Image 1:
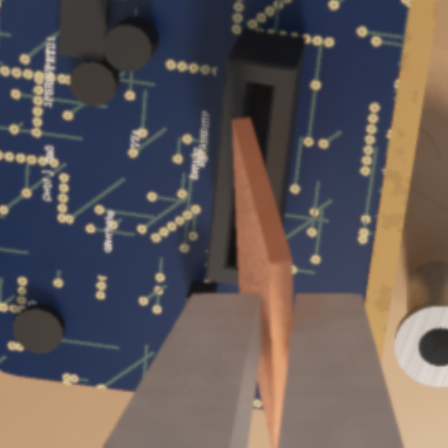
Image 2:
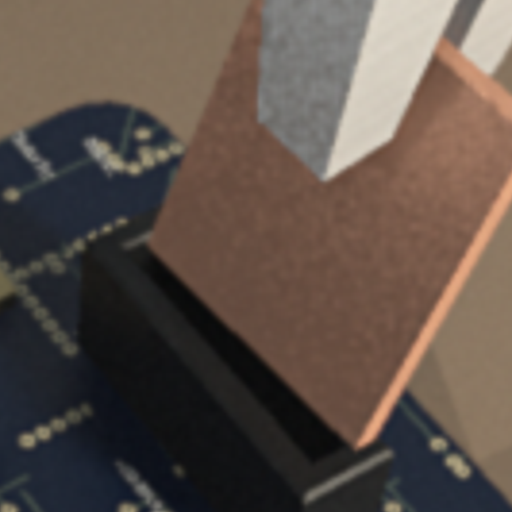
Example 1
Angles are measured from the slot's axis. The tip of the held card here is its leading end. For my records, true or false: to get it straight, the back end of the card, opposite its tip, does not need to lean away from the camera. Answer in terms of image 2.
True
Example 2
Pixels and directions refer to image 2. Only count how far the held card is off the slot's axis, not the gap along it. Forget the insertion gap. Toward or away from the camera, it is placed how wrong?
Too much toward the camera
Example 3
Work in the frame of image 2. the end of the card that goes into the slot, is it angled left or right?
left
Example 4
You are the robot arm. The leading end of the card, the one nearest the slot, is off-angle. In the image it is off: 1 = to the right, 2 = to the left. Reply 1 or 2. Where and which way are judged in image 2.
2
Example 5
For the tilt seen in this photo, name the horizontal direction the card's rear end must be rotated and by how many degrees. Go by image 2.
Left, 13°
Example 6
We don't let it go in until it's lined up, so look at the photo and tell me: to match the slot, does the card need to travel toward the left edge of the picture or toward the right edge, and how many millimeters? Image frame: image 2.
Toward the left edge, 2 mm
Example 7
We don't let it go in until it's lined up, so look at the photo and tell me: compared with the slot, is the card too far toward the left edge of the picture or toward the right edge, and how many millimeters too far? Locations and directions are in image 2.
Toward the right edge, 2 mm
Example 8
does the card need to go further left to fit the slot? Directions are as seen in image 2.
yes
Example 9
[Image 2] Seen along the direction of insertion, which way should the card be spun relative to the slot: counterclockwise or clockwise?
It should be spun clockwise.
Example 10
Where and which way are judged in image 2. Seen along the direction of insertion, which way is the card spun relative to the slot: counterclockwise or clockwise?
It's spun counterclockwise.
